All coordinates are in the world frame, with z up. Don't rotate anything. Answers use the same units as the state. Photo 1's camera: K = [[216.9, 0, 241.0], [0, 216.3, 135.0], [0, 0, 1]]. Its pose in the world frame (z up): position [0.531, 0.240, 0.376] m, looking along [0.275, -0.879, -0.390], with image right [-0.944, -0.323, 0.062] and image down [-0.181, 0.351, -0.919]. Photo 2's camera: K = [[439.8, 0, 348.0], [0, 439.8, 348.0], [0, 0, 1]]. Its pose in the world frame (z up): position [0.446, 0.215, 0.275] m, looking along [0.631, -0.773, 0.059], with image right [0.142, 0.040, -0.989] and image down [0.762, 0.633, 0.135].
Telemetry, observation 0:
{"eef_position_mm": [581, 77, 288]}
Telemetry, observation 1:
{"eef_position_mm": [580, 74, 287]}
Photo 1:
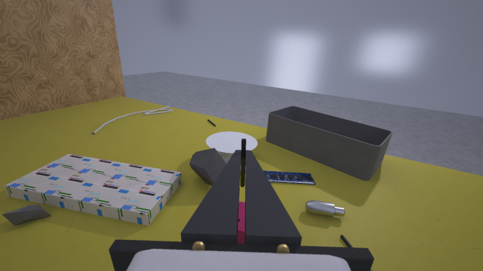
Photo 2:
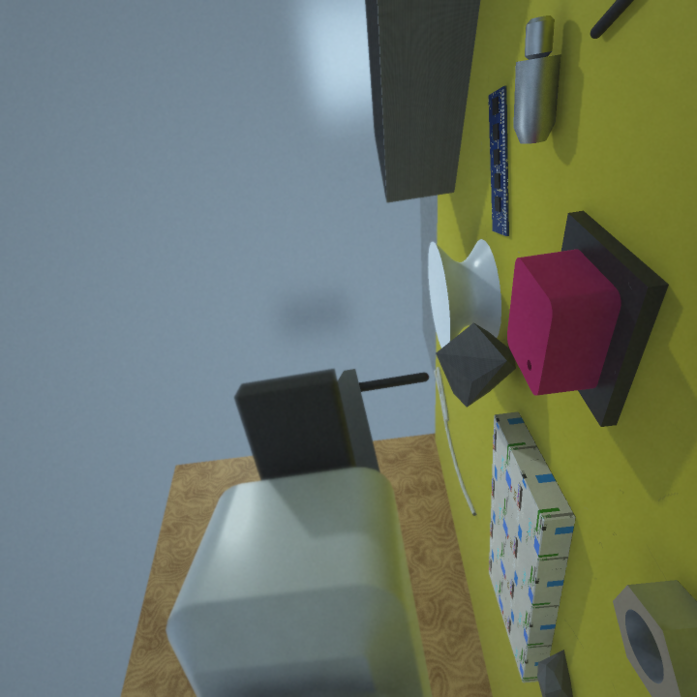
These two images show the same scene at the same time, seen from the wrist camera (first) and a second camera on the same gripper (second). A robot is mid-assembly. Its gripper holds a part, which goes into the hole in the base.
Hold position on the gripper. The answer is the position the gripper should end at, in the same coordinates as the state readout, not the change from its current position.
[580, 74, 287]
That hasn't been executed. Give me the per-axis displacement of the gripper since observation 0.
[-1, -3, -1]
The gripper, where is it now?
[580, 74, 287]
